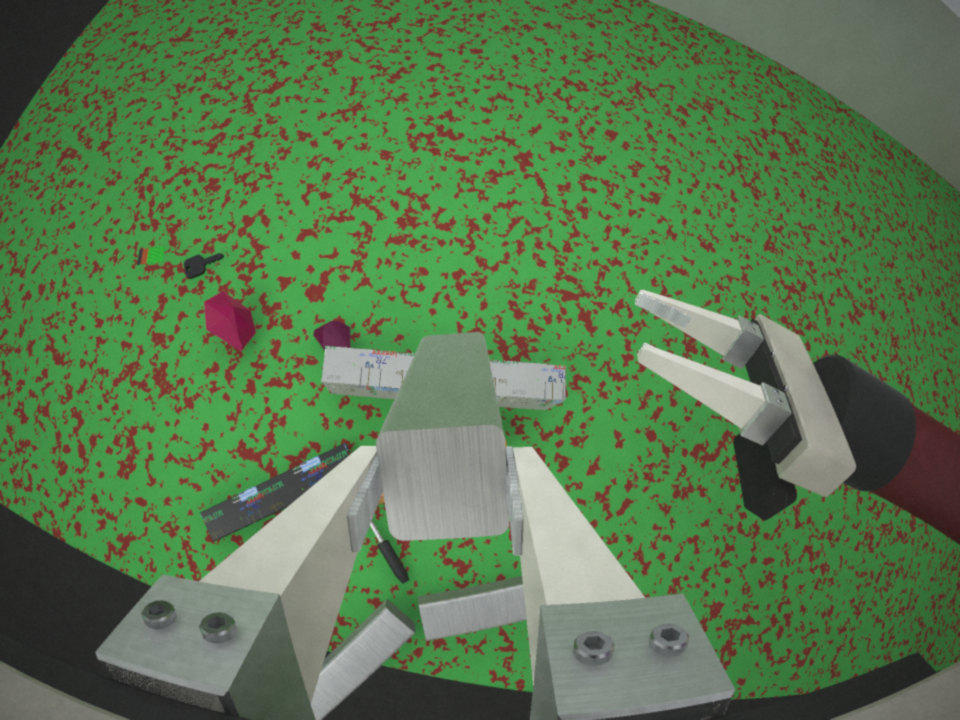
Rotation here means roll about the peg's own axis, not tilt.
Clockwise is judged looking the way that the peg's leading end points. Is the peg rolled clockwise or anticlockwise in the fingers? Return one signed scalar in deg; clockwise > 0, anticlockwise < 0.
-4
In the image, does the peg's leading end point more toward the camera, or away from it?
away
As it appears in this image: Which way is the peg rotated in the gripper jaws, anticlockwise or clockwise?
anticlockwise
